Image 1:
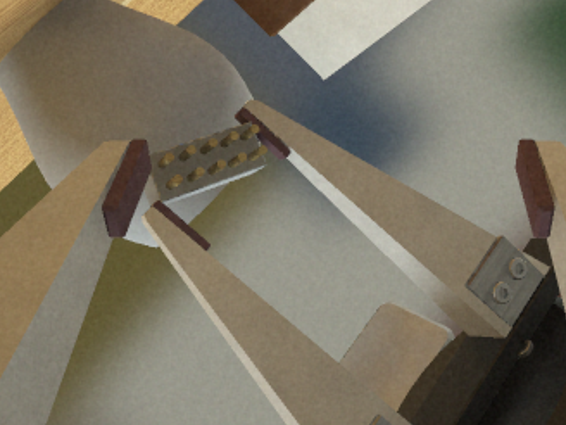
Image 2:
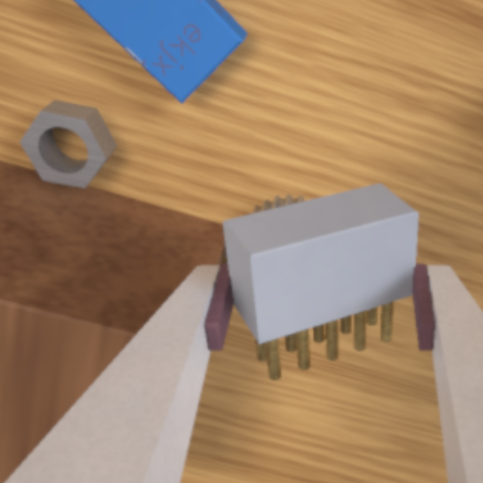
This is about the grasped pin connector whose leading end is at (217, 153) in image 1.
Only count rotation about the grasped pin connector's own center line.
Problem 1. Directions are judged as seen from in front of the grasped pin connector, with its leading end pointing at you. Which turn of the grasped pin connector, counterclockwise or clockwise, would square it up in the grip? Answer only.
Counterclockwise
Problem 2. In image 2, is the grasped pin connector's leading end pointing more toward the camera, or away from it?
Away
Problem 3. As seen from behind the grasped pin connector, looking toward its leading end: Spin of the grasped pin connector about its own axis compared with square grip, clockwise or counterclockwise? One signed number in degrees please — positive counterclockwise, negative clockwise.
28
